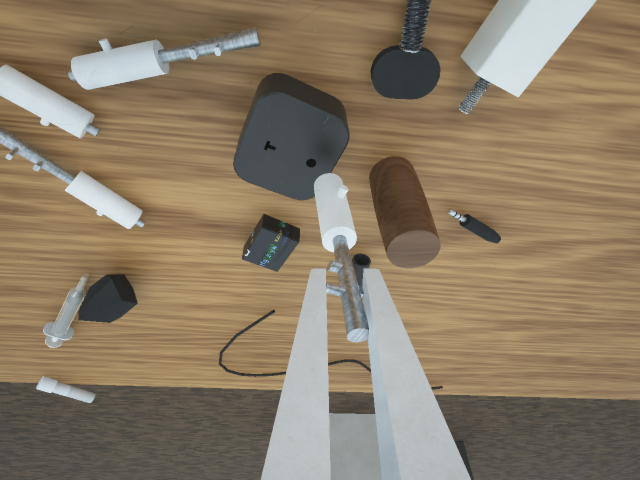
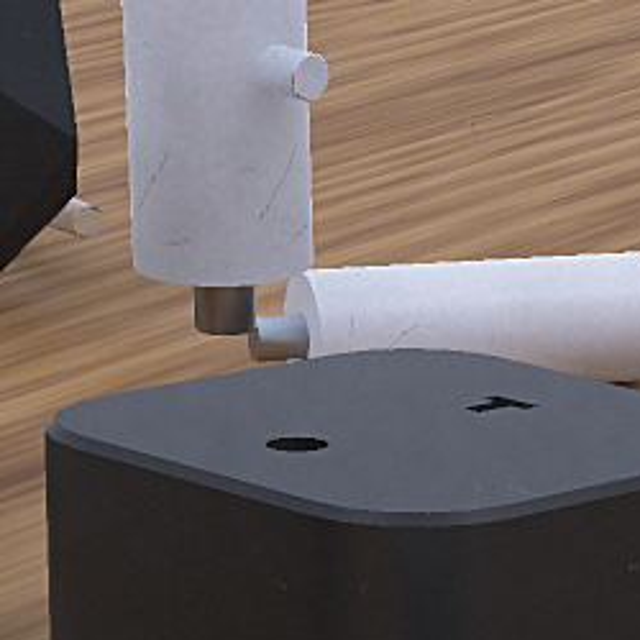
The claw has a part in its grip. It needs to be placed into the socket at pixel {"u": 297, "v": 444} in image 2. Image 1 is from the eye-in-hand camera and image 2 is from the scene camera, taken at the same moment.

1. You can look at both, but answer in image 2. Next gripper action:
Swing the part's tail end 4 degrees away from the camera, pivoting on its tip. Move the part 5.2 mm right and 5.5 mm away from the camera. Then push it straight in.
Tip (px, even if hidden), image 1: (327, 179)
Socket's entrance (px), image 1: (311, 163)
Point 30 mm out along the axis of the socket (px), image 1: (312, 201)
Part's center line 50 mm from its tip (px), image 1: (342, 255)
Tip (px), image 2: (225, 327)
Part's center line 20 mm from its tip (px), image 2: (216, 68)
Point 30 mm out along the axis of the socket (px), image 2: (292, 59)
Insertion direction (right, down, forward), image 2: [-0.04, 0.96, 0.28]
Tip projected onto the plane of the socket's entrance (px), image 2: (227, 461)
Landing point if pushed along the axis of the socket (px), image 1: (326, 167)
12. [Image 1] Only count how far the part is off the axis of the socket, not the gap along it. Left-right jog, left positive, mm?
7.1 mm
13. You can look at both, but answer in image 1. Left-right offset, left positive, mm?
-7.1 mm
